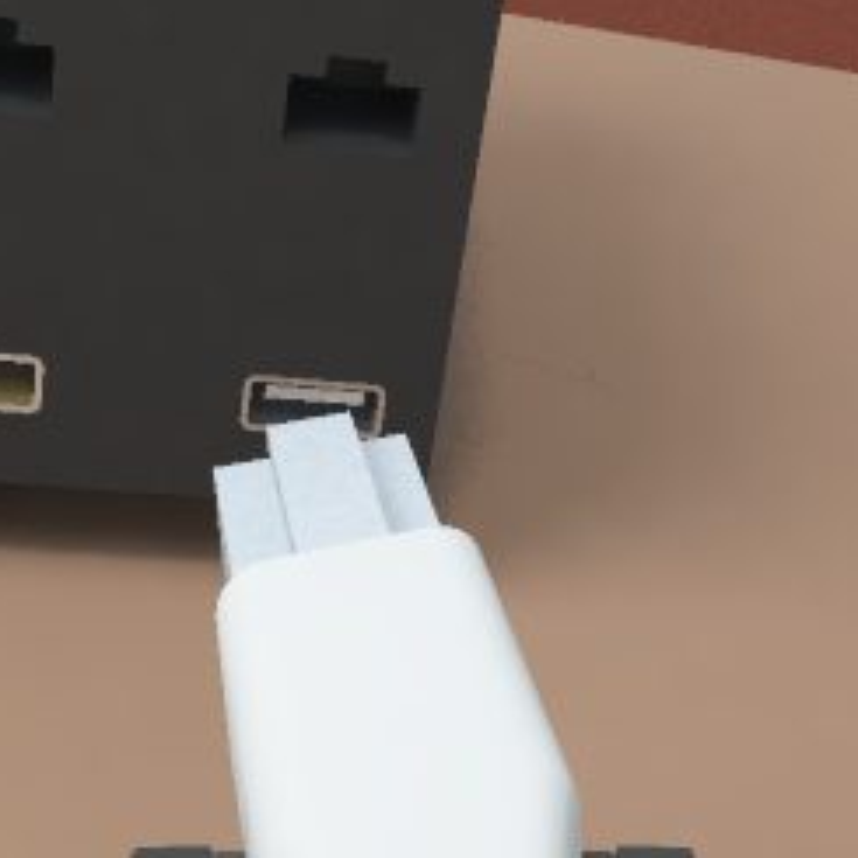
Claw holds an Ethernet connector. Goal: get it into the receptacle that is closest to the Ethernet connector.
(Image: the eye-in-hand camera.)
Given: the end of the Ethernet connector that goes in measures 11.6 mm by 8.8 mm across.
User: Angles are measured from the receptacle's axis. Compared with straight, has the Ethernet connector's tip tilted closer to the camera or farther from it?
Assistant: Farther from the camera.
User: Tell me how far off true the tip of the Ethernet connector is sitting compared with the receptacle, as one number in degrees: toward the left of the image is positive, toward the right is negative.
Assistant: 11°
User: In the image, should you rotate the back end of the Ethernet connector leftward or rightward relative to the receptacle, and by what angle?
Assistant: Leftward, 11°
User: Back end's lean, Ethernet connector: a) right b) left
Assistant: a
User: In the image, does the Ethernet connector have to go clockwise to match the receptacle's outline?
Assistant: Yes.
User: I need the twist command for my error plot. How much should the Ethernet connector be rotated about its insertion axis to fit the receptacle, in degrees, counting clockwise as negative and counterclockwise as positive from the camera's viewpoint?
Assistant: -10°
